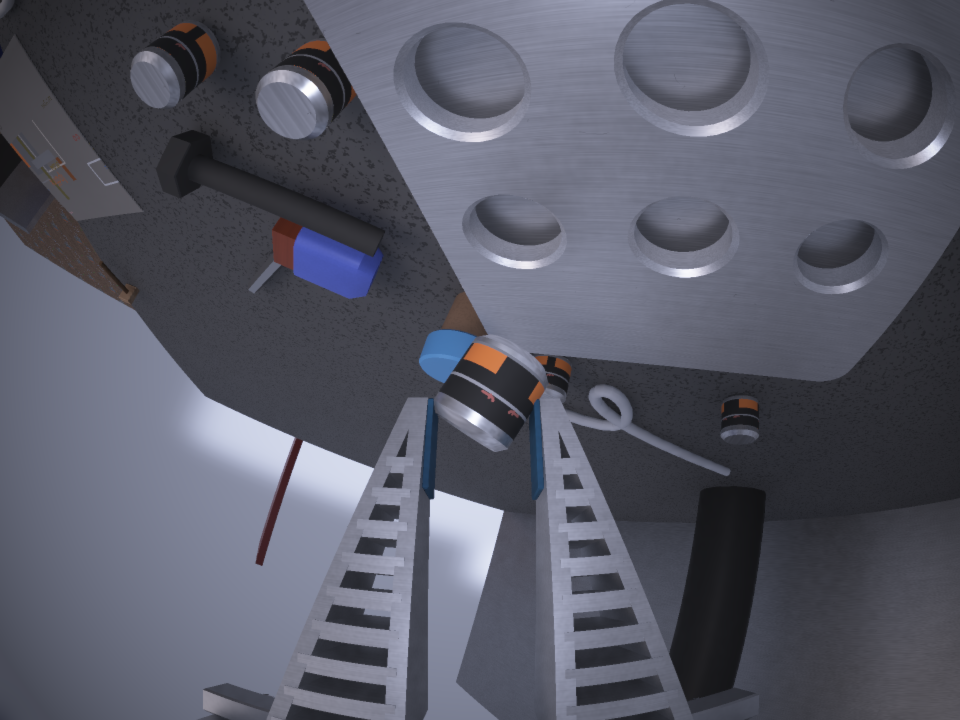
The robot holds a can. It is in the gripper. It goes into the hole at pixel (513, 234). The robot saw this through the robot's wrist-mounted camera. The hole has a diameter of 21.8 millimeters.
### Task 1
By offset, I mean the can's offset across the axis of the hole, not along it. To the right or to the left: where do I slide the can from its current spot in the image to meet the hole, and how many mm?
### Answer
To the left, 8 mm
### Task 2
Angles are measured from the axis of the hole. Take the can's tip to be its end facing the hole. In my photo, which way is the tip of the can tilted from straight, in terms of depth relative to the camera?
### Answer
Toward the camera
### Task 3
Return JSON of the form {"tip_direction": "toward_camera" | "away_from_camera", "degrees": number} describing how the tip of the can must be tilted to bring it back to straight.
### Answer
{"tip_direction": "away_from_camera", "degrees": 11}
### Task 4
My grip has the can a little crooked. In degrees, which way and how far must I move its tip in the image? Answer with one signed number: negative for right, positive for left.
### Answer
18°
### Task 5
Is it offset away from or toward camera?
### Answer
Away
